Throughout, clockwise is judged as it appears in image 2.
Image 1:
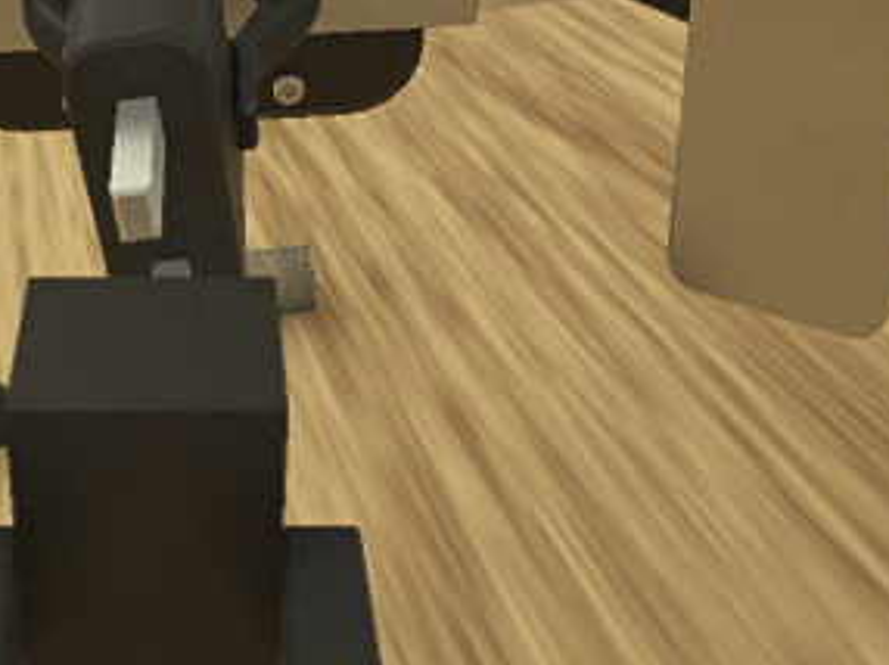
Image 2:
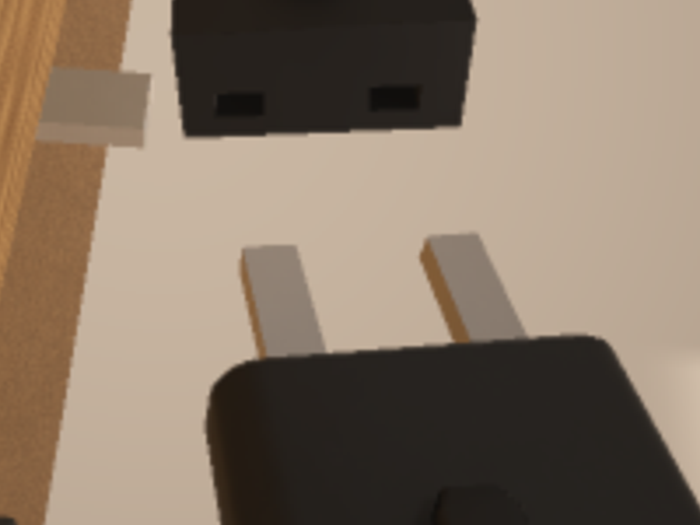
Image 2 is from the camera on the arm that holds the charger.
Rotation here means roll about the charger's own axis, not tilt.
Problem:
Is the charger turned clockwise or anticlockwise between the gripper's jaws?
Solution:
clockwise
